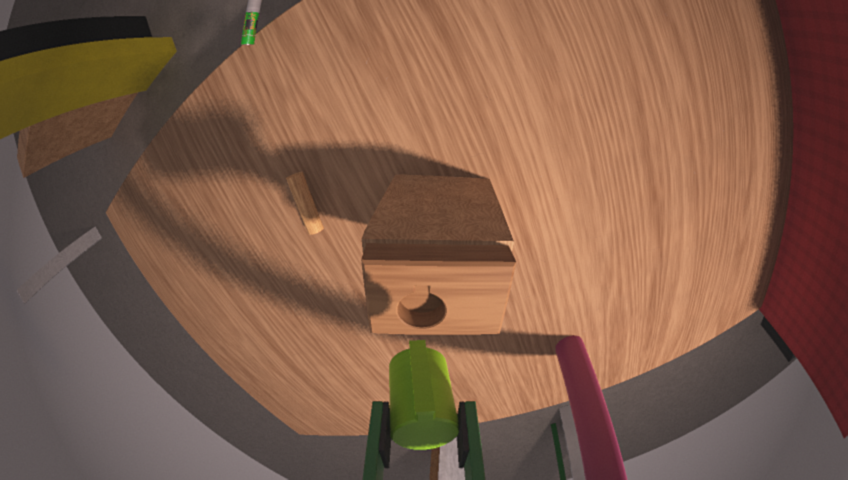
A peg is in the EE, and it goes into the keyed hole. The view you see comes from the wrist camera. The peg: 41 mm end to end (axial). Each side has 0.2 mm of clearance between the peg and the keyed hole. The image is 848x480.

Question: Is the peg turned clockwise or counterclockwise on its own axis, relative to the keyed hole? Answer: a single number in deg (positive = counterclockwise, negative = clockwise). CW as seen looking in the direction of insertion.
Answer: +1
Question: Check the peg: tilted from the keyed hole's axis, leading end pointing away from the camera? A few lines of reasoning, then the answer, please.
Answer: Leading end at (417, 365)
30 mm back along its center line: (423, 415)
If it were straight, that would be at (416, 417)
The difference has a component of 2.0 px toward the camera
At about 1.01 px/mm, that's 2.0 / 1.01 = 2.0 mm
Its back end leans asin(2.0 / 30) = 4° that way, so its leading end points away from the camera
Answer: Yes
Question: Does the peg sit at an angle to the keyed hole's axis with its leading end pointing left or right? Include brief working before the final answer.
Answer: Leading end at (417, 365)
30 mm back along its center line: (423, 415)
If it were straight, that would be at (416, 417)
The difference has a component of 6.5 px right
At about 2.31 px/mm, that's 6.5 / 2.31 = 2.8 mm
Its back end leans asin(2.8 / 30) = 5° that way, so its leading end points left
Answer: Left
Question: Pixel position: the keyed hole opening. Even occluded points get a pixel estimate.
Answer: (421, 311)
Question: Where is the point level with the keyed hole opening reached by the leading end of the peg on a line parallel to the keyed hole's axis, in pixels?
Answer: (418, 311)
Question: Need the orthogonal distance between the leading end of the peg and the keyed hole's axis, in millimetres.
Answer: 1.6 mm
